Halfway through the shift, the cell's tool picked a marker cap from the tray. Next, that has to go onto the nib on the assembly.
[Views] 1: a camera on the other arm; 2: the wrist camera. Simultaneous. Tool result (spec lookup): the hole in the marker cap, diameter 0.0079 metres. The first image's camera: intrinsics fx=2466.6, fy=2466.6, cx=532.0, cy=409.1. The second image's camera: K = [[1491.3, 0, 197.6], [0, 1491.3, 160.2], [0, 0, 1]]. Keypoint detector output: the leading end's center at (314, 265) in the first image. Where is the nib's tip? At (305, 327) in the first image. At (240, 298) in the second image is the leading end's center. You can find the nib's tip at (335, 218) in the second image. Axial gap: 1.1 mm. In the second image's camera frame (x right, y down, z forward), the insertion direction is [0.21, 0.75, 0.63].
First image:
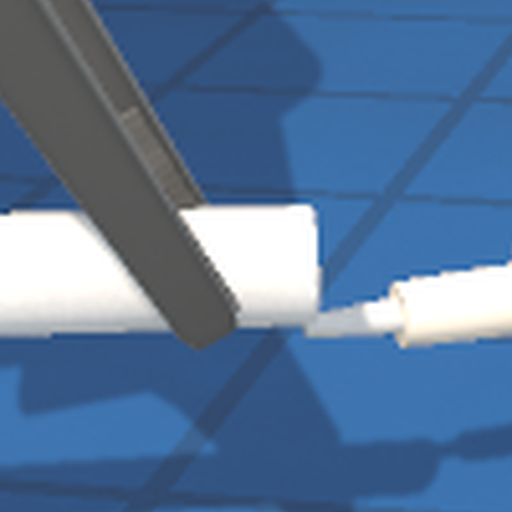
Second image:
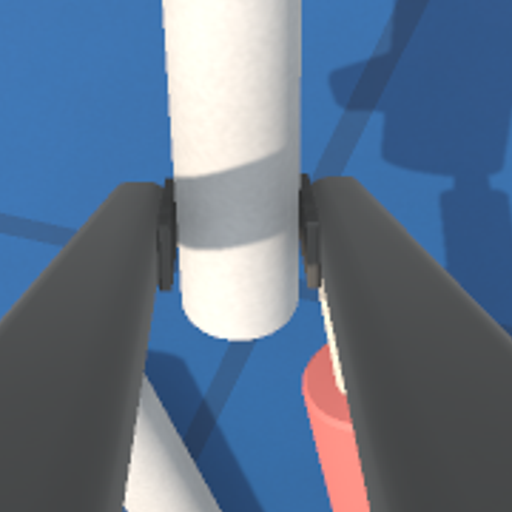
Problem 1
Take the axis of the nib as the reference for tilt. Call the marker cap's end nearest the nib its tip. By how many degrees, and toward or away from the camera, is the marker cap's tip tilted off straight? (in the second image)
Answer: 3 degrees, away from the camera.
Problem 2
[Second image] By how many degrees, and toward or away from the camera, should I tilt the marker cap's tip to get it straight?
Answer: 3 degrees, toward the camera.
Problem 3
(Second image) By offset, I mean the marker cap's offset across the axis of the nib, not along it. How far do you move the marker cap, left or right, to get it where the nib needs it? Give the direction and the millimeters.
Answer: 11.1 mm right
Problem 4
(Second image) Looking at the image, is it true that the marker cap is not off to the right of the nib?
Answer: Yes
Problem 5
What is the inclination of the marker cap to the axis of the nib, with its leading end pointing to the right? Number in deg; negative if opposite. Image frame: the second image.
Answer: -10
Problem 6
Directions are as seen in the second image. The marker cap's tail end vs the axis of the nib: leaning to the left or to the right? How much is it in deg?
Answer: Right, 10°
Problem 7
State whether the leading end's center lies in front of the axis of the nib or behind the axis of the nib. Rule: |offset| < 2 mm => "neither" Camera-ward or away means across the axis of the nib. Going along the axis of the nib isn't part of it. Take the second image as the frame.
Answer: In front
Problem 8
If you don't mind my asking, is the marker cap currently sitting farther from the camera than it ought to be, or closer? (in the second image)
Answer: closer
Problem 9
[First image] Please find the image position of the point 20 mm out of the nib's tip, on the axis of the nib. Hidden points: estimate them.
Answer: (106, 354)
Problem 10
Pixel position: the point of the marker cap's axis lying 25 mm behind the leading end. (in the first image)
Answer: (46, 273)
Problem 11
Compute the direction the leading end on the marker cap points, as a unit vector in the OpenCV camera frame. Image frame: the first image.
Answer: [0.99, -0.04, 0.15]
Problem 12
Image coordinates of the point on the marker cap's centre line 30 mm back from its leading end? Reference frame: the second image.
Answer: (233, 54)
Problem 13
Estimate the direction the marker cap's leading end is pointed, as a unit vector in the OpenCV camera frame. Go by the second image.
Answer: [0.04, 0.74, 0.67]
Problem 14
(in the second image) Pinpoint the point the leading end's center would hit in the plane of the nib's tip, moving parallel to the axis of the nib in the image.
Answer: (242, 306)
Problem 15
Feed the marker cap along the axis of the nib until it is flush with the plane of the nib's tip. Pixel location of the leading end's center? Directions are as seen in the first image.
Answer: (325, 263)
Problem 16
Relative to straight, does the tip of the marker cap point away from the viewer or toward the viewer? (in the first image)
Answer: toward
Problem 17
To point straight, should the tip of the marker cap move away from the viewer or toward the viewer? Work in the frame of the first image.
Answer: away
